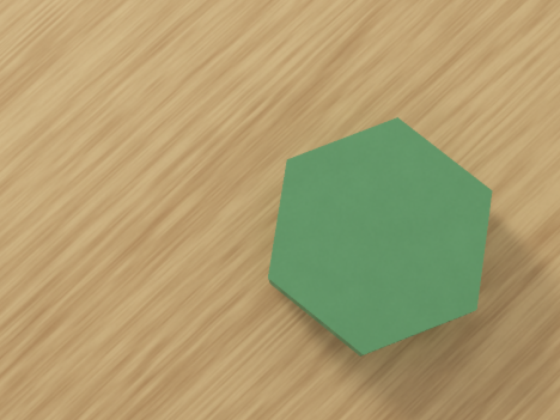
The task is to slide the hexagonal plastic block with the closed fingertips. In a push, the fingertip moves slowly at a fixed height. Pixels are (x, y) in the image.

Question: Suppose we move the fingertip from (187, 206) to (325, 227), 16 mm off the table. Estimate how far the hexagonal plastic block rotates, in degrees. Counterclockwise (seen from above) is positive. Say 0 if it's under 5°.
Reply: 0

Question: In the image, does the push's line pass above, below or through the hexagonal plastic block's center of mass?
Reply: Through it
